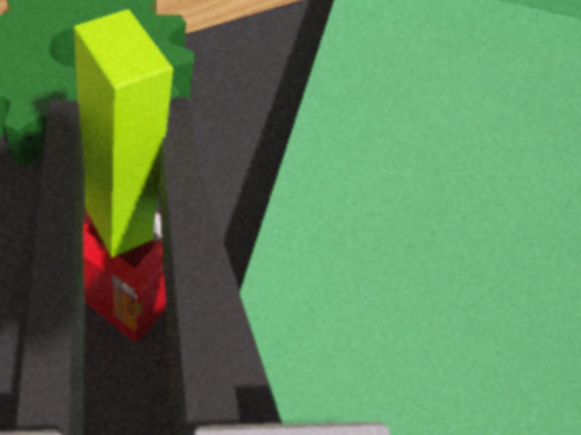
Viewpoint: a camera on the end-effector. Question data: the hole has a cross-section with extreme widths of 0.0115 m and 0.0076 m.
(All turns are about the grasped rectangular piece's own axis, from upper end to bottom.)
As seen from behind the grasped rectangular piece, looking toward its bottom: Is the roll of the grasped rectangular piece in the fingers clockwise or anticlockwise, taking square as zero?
anticlockwise
